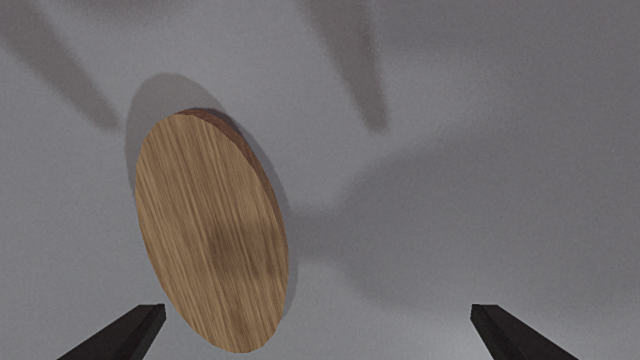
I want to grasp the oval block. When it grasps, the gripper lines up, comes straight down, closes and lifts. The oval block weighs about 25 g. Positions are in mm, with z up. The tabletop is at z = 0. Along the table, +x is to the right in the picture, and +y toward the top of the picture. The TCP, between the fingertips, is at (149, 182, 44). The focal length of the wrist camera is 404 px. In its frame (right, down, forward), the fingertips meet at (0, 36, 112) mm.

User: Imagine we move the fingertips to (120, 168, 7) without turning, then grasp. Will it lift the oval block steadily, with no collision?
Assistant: Yes.

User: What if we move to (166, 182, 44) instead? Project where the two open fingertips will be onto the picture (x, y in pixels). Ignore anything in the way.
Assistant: (229, 310) and (532, 310)

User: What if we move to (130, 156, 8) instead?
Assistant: (156, 313) and (378, 313)

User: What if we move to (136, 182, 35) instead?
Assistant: (133, 292) and (416, 292)
